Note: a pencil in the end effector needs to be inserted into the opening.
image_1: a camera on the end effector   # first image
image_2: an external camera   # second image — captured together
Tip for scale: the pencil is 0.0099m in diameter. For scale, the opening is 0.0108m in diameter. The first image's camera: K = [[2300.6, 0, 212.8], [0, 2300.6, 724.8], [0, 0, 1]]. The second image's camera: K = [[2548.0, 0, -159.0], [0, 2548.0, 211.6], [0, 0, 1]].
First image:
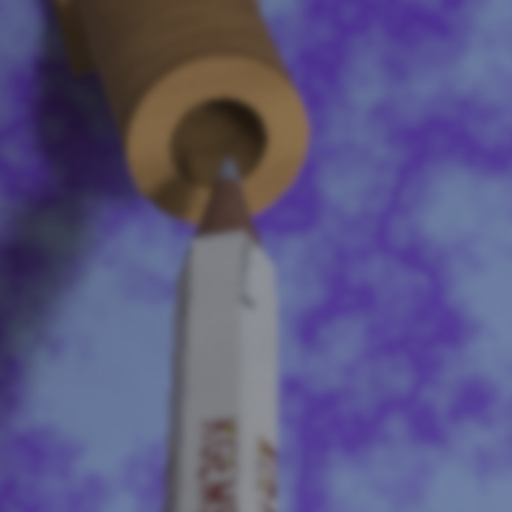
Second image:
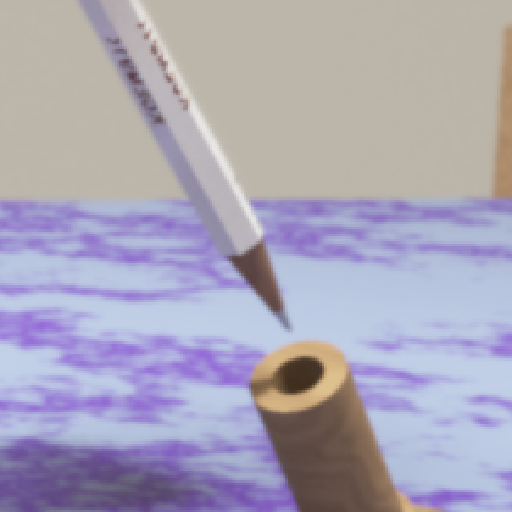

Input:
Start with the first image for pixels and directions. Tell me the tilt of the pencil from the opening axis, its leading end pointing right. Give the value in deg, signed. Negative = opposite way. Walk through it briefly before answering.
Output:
Leading end at [228, 163]
50 mm back along its center line: [221, 438]
If it were straight, that would be at [333, 434]
The difference has a component of 105.0 px left
At about 11.43 px/mm, that's 105.0 / 11.43 = 9.2 mm
Its rear end leans asin(9.2 / 50) = 11° that way, so its leading end points right
So: +11
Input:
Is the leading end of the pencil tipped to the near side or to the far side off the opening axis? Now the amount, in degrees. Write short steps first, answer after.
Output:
Leading end at [228, 163]
50 mm back along its center line: [221, 438]
If it were straight, that would be at [333, 434]
The difference has a component of 32.0 px to the near side
At about 9.22 px/mm, that's 32.0 / 9.22 = 3.5 mm
Its rear end leans asin(3.5 / 50) = 4° that way, so its leading end points to the far side
So: 4° to the far side
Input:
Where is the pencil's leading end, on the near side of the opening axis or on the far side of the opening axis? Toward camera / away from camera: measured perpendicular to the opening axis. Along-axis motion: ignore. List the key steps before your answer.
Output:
The first image: leading end at [228, 163], opening at [218, 143]
The second image: leading end at [289, 330], opening at [297, 375]
Let g be the gap along the axis, d the offset away from the first image's camera, and s the offset to the right in the first image
s ≈ 0.2 mm
In the first image it looks 2.2 mm out along the axis: 0.49 g + 0.87 d = 2.2
In the second image it looks 8.7 mm out along the axis: 0.76 g - 0.53 d - 0.37 s = 8.7
Solving: g = 9.6 mm, d = -2.9 mm
So: near side
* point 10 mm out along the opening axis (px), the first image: [236, 188]
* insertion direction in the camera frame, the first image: [-0.18, -0.66, 0.73]
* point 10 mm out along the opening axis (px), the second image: [283, 338]
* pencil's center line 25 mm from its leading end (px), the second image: [234, 229]
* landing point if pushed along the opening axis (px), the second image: [303, 365]
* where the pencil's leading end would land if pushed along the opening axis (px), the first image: [211, 120]
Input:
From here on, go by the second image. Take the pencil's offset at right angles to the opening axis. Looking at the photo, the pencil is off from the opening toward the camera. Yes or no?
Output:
No
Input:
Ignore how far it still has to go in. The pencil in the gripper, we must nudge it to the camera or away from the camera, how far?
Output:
To the camera, 2.3 mm.
